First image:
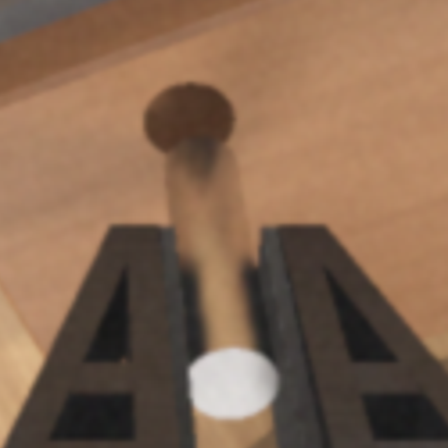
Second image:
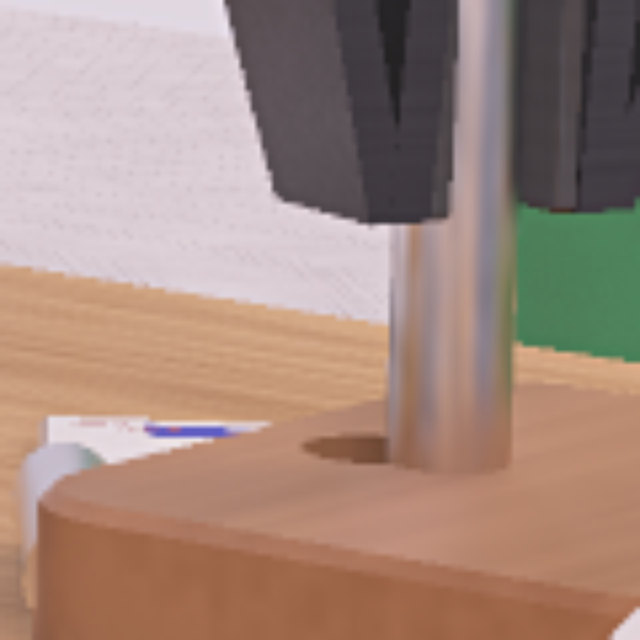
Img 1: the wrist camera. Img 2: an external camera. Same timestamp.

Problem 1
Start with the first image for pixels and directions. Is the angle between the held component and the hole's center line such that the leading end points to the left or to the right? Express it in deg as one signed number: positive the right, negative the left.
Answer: 0

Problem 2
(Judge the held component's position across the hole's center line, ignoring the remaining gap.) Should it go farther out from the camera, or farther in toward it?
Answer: Farther in toward the camera, 6.0 mm.

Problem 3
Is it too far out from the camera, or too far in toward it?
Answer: Too far out from the camera, 6.0 mm.

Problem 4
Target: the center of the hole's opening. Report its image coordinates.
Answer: [189, 121]

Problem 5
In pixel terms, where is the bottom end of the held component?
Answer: [200, 166]

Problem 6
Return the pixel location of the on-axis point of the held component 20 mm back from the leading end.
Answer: [218, 293]

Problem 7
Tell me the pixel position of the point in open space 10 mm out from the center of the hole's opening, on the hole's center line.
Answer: [196, 179]

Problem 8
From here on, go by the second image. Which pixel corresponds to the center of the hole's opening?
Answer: [377, 450]

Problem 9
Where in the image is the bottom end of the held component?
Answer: [447, 461]

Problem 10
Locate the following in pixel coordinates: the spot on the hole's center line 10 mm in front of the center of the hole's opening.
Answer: [384, 295]

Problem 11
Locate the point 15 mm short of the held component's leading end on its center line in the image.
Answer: [455, 227]

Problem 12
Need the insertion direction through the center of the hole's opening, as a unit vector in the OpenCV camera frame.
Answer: [-0.04, 1.00, 0.06]

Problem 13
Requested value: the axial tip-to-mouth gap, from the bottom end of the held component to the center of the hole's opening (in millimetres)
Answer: 0.2 mm

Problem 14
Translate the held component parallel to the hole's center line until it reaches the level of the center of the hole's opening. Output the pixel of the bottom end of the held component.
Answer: [447, 465]

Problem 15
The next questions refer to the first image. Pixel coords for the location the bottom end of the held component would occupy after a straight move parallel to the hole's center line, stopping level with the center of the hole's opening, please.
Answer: [200, 165]
